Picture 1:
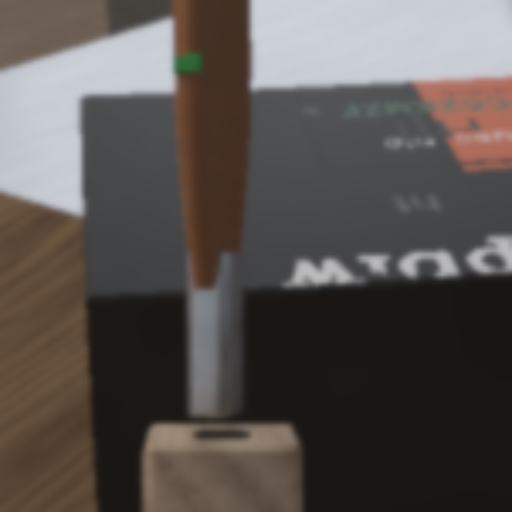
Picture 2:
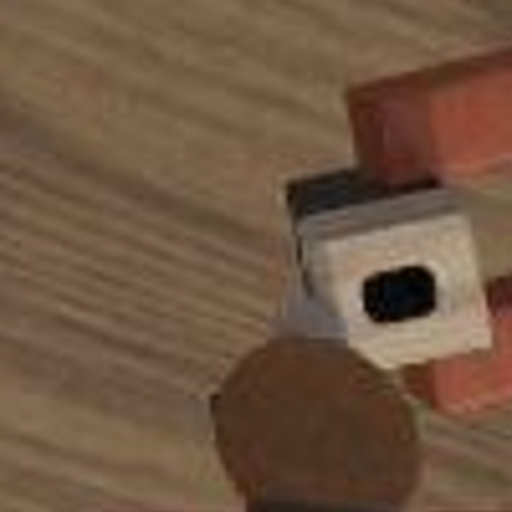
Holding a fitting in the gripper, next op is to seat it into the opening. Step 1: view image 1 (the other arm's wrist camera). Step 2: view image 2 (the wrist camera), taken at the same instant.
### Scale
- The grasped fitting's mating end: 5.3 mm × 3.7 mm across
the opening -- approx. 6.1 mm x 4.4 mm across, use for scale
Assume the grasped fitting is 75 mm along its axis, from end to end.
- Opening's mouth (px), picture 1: (222, 434)
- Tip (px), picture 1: (215, 414)
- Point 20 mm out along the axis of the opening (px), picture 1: (222, 184)
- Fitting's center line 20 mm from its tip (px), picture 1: (214, 179)
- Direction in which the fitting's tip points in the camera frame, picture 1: [0.00, 0.97, -0.22]
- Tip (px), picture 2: (308, 321)
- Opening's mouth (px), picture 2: (399, 294)
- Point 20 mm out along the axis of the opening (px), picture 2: (427, 348)
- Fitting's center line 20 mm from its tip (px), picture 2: (313, 382)
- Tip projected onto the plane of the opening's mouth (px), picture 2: (308, 319)
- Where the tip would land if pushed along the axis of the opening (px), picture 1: (215, 422)
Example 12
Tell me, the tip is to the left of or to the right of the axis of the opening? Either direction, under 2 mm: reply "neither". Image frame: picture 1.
neither
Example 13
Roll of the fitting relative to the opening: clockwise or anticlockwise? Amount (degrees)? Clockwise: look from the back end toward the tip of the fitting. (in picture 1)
19 degrees clockwise
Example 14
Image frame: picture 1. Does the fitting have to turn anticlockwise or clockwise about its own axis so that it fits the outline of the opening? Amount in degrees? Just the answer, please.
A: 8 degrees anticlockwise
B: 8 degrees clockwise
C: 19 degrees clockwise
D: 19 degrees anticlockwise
D
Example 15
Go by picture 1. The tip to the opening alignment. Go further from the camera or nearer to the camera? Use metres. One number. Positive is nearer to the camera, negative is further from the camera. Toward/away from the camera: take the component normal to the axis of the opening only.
0.0075
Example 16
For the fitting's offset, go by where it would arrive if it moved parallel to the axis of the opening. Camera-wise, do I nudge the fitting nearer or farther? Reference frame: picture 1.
nearer
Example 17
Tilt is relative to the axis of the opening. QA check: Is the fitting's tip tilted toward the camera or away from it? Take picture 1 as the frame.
The tip is tilted 2° toward the camera.
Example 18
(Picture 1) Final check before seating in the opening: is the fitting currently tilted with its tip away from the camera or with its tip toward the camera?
It is tilted with its tip 2° toward the camera.
